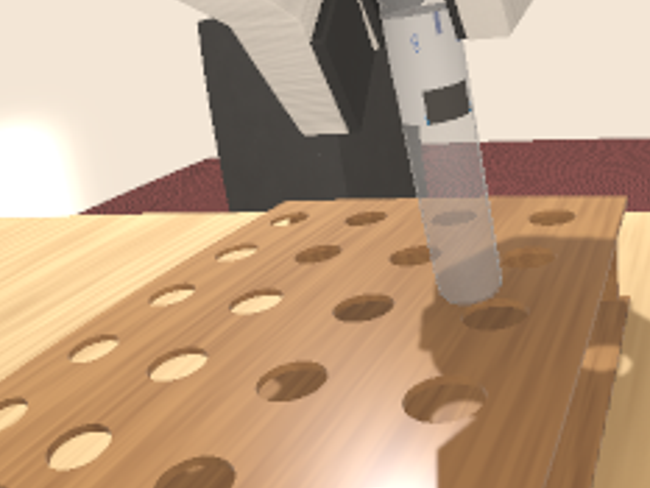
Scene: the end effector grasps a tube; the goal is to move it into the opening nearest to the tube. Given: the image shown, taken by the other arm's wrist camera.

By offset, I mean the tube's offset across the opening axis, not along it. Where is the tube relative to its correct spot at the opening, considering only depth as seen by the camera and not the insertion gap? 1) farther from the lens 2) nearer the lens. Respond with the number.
1
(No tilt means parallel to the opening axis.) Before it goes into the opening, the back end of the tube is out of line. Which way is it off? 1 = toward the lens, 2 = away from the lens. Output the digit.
1
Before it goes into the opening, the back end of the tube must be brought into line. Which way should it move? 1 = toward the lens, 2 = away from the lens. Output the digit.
2
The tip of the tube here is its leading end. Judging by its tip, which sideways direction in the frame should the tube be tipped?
Left
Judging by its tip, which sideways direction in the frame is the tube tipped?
Right
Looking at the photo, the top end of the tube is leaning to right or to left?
left
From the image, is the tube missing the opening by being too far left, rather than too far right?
Yes
